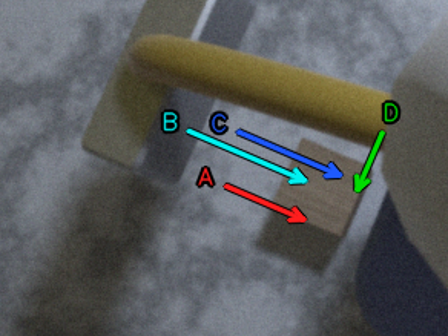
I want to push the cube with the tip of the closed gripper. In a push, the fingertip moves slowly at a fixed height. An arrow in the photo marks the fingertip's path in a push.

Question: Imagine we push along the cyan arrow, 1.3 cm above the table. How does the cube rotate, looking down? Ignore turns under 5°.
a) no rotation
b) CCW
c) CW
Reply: a
